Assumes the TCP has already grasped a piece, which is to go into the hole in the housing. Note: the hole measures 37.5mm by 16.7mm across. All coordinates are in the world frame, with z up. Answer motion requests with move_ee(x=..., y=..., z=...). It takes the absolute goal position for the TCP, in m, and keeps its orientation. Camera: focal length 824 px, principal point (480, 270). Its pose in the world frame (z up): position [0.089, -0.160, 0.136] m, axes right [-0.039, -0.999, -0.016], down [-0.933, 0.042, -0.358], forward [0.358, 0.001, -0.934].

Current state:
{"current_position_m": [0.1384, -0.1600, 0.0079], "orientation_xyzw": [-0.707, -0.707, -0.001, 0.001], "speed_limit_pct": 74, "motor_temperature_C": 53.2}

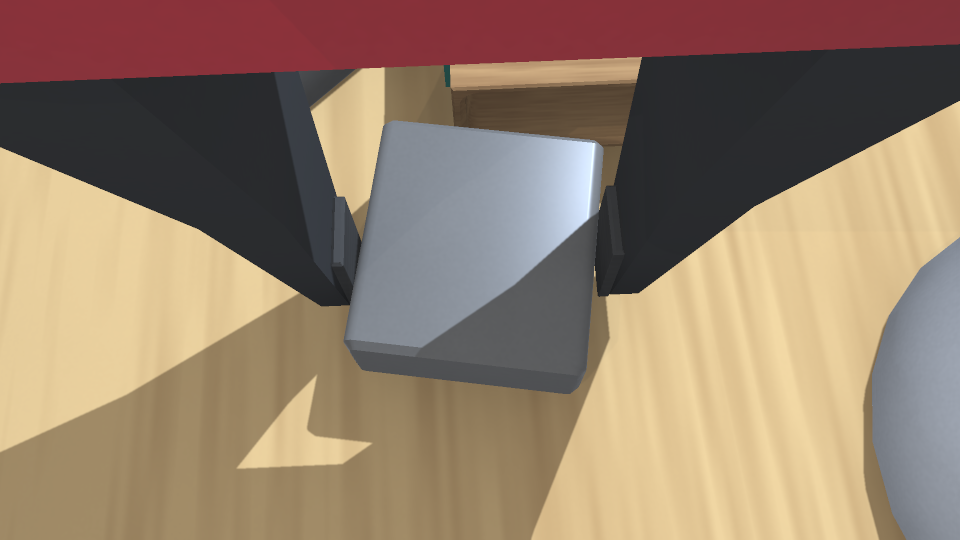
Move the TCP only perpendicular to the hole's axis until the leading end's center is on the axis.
move_ee(x=0.1384, y=-0.1744, z=0.0089)

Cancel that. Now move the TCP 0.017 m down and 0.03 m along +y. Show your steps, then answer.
Now at [0.1384, -0.1600, 0.0079]
Move by [0.0000, 0.0300, -0.0170]
x: 0.1384 + 0.0000 = 0.1384
y: -0.1600 + 0.0300 = -0.1300
z: 0.0079 - 0.0170 = -0.0091
Answer: move_ee(x=0.1384, y=-0.1300, z=-0.0091)

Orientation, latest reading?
[-0.707, -0.707, -0.001, 0.001]
